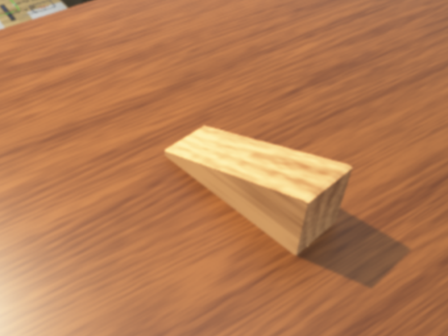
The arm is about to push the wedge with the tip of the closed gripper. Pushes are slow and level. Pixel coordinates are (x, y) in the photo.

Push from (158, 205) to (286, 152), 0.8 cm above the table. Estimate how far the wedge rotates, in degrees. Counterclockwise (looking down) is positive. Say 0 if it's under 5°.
-62
